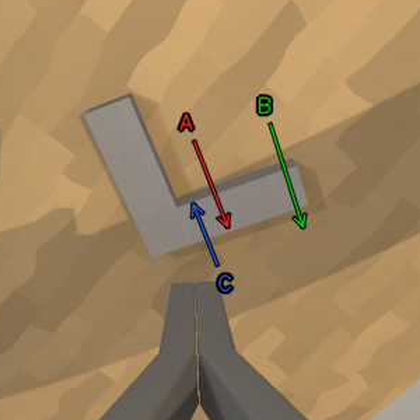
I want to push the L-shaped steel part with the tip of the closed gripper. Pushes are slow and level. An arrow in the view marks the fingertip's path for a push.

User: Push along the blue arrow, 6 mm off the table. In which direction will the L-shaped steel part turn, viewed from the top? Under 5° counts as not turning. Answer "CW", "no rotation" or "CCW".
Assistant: no rotation

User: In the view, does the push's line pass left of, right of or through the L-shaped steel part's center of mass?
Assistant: Through it

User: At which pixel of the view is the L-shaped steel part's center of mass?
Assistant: [185, 189]

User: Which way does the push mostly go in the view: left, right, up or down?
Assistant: up

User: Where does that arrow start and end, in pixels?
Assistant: From [217, 265] to [193, 204]
